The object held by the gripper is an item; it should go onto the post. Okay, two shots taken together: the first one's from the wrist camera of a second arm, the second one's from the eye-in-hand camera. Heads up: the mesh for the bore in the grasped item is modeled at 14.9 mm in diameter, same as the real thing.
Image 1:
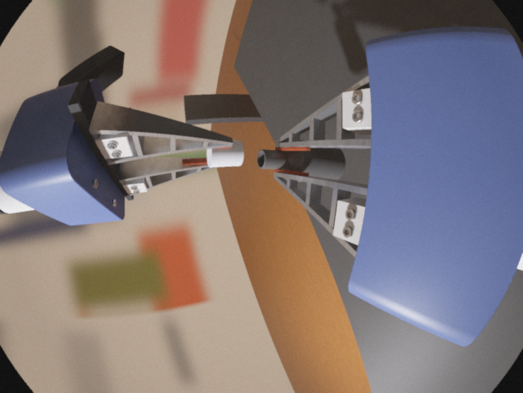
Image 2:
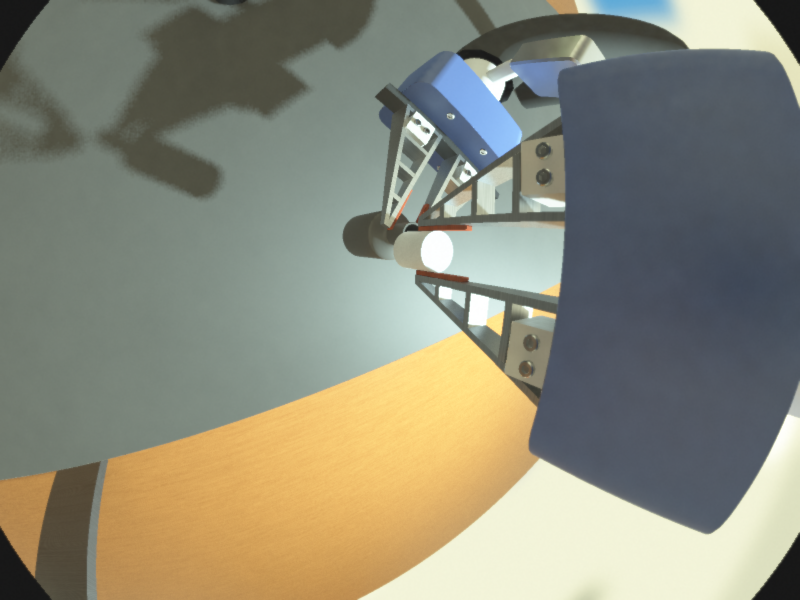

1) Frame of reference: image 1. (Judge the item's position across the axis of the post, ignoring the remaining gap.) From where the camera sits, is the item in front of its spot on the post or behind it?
behind
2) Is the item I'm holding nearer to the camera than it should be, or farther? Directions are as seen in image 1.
It's farther than it should be.
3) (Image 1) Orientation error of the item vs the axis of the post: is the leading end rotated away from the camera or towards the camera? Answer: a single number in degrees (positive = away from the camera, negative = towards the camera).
1.6
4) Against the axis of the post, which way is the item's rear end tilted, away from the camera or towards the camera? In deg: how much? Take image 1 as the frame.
towards, 1.6°
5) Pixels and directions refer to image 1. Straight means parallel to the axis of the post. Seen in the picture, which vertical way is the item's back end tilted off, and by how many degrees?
Down, 2.5°
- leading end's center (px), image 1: (239,153)
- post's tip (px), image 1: (260,159)
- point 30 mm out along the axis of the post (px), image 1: (216,158)
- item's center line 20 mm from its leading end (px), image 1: (211,153)
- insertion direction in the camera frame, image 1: [0.90, -0.05, 0.44]
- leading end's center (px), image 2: (408,249)
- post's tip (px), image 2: (412,234)
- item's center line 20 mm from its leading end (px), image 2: (435,251)
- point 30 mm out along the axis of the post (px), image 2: (449,233)
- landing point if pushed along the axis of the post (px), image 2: (397,249)
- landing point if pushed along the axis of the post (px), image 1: (253,153)
